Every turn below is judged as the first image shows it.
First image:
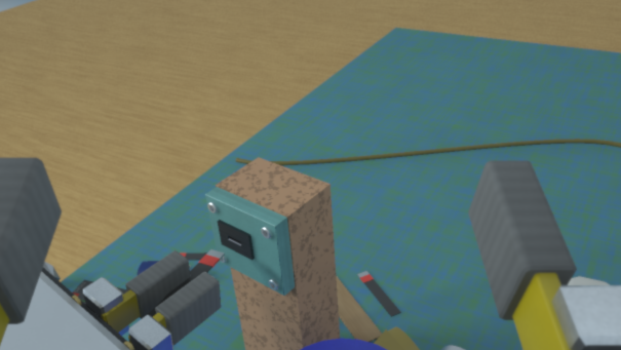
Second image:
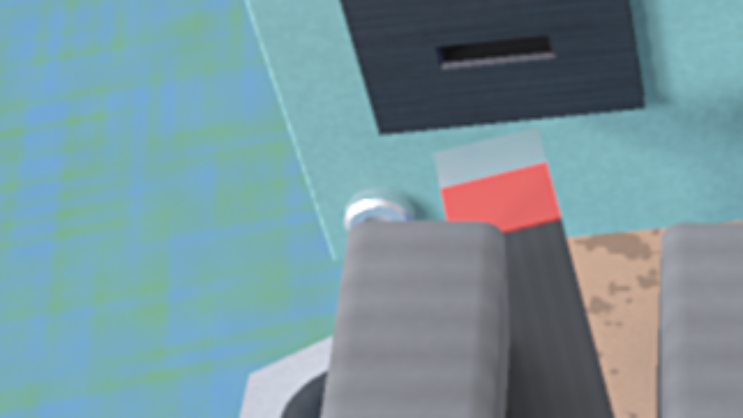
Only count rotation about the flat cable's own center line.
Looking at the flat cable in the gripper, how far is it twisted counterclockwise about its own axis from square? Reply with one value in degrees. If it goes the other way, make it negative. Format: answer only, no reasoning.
9
